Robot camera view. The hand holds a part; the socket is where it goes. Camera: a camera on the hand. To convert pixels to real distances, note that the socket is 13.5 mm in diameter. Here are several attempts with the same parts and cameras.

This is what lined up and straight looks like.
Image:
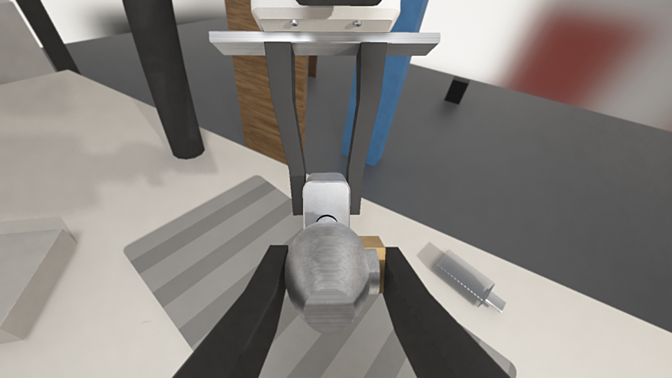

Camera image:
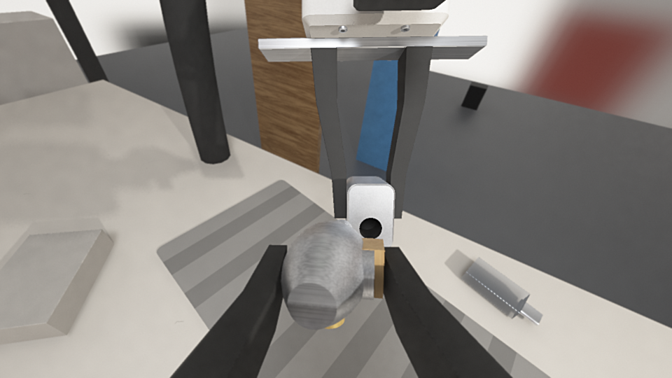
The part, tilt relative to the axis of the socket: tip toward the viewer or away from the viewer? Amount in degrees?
2.5° away
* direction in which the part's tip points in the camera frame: [0.17, -0.14, 0.98]
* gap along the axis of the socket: 3 mm

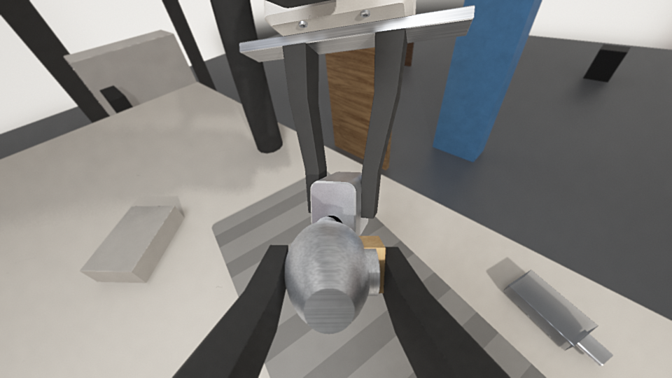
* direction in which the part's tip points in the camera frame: [-0.02, -0.18, 0.98]
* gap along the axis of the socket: 2 mm

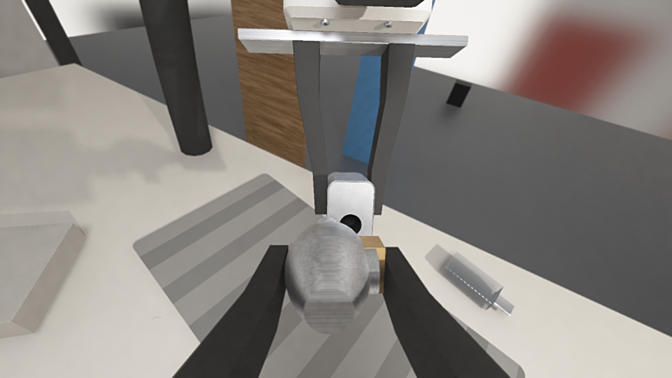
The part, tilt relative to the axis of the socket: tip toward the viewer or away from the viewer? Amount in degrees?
0.0°
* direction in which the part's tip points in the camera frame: [-0.02, -0.18, 0.98]
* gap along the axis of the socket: 3 mm

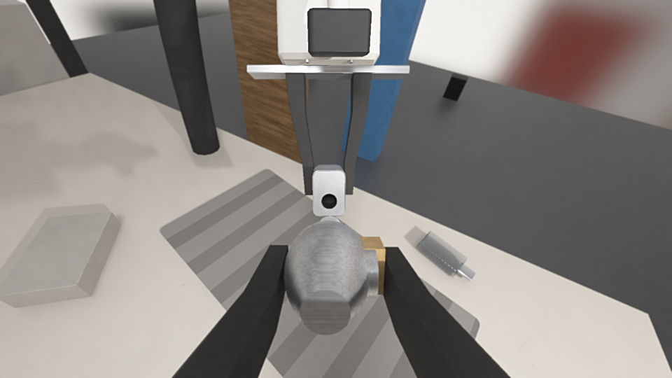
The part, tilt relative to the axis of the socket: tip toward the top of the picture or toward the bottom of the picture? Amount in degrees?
0.2° down
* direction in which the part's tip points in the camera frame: [0.02, -0.19, 0.98]
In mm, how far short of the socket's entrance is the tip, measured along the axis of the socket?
Can't tell exactly when looking along the axis: about 66 to 88 mm. A look from the side would help.

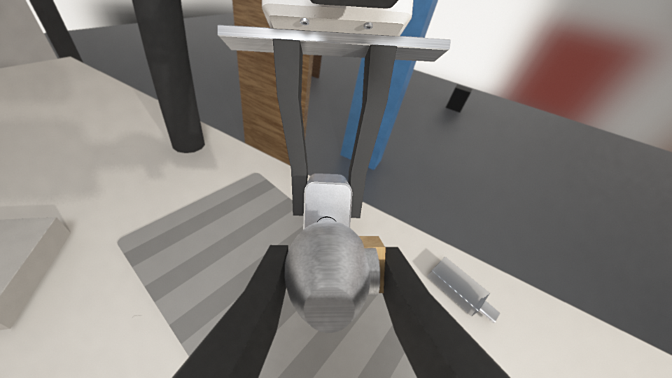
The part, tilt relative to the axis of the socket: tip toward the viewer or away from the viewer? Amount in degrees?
0.5° away
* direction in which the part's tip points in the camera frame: [-0.02, -0.16, 0.99]
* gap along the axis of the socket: 1 mm

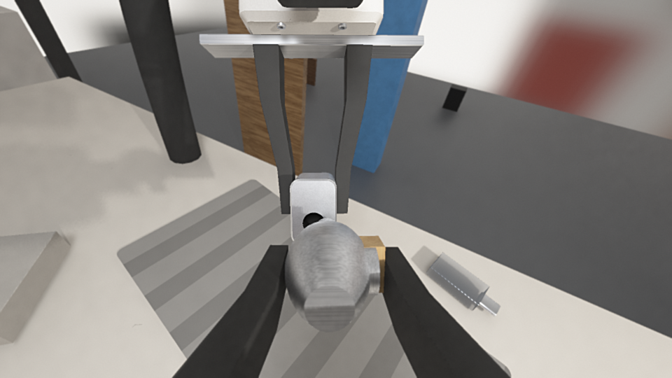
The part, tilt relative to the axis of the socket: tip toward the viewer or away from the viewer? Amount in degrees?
0.4° toward
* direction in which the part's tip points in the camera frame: [-0.02, -0.16, 0.99]
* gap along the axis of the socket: 5 mm

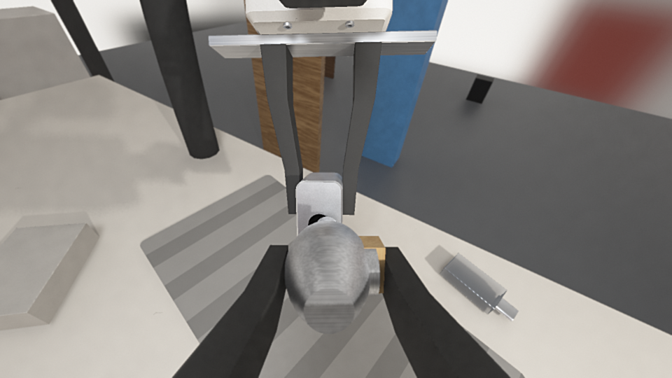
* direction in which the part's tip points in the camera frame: [-0.02, -0.18, 0.98]
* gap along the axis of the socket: 4 mm
